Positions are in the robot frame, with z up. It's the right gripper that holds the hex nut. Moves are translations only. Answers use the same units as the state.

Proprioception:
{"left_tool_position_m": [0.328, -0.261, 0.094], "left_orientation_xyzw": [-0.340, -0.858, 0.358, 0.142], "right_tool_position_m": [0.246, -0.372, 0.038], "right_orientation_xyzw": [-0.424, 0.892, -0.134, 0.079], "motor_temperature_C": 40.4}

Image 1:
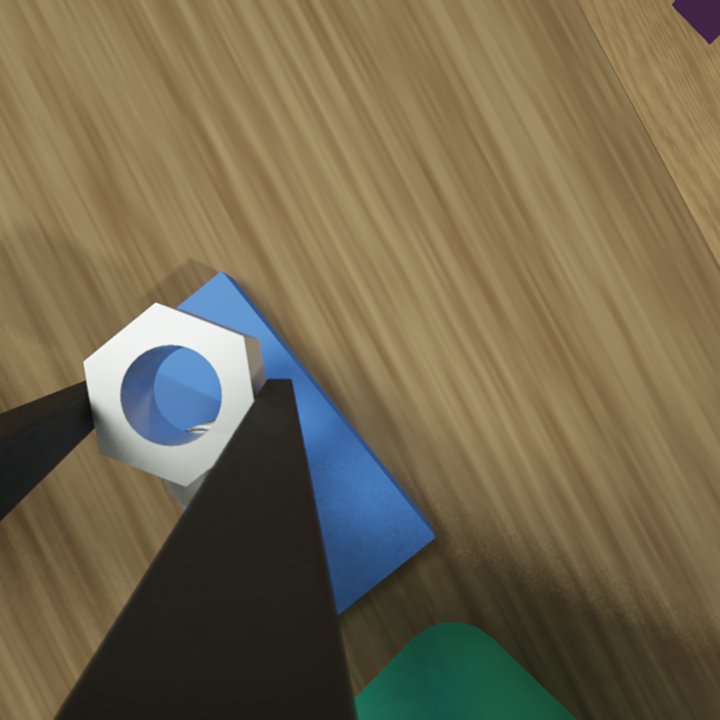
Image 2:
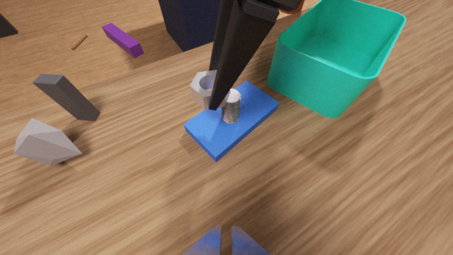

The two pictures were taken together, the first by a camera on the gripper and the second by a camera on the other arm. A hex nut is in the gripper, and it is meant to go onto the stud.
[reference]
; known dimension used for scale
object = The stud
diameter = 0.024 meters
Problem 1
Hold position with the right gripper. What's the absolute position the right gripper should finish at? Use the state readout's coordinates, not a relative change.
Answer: [0.246, -0.372, 0.038]

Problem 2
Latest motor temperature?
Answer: 40.4 C
